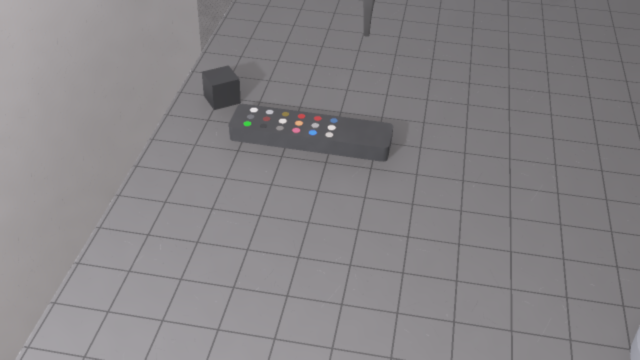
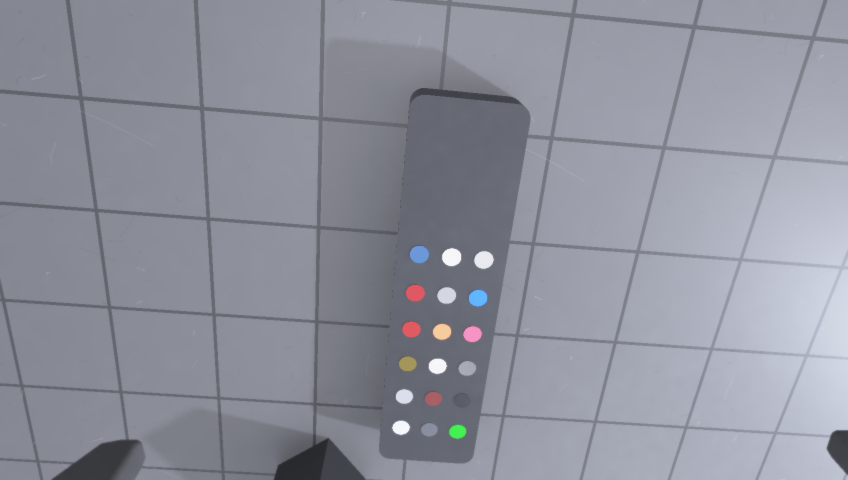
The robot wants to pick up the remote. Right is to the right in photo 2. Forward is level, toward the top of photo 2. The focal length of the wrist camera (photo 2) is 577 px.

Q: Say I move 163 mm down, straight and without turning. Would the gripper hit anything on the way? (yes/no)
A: yes

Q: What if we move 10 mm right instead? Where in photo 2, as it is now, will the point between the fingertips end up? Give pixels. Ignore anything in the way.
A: [559, 445]

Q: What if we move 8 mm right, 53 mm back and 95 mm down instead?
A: [471, 369]

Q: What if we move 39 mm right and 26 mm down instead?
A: [679, 346]
